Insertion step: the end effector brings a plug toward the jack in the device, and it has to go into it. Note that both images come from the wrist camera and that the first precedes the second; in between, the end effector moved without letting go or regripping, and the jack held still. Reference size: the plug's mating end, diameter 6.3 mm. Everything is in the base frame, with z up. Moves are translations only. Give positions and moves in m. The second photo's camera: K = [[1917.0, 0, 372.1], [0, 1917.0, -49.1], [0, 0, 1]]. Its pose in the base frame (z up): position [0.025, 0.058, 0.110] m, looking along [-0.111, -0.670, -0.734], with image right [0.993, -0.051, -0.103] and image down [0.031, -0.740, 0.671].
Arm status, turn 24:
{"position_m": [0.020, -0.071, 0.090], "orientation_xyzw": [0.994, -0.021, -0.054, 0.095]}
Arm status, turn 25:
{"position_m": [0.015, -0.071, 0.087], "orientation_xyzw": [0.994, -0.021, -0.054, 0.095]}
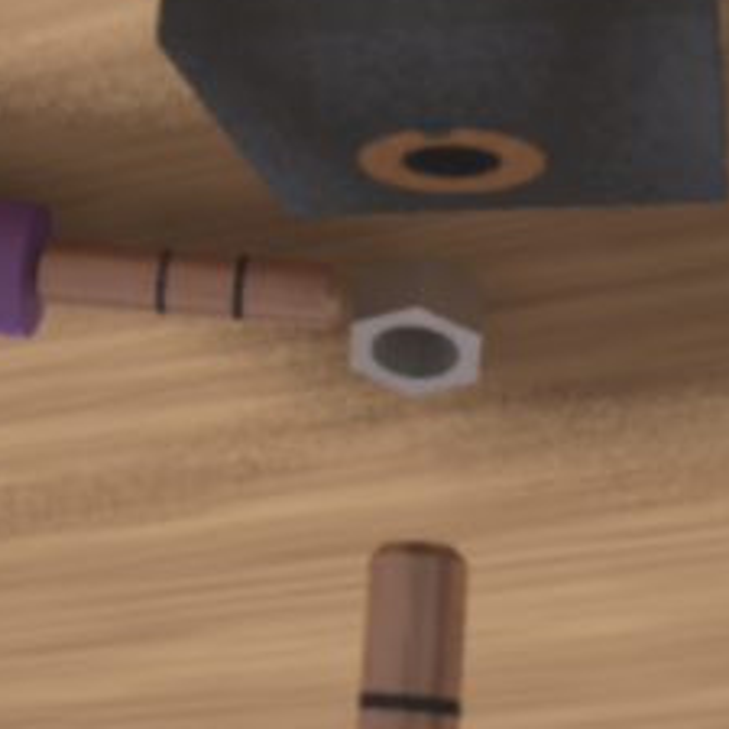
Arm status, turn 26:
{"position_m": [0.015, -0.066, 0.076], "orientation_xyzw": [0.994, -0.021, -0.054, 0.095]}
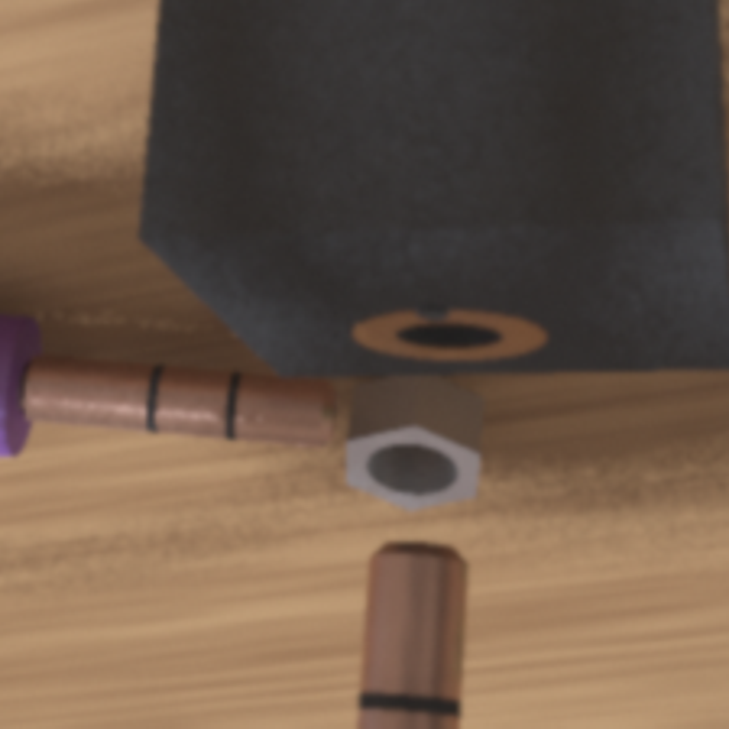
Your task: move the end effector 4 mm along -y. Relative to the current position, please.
[0.000, -0.004, 0.000]

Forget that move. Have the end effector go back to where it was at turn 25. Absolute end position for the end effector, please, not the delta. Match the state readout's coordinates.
[0.015, -0.071, 0.087]

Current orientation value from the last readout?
[0.994, -0.021, -0.054, 0.095]
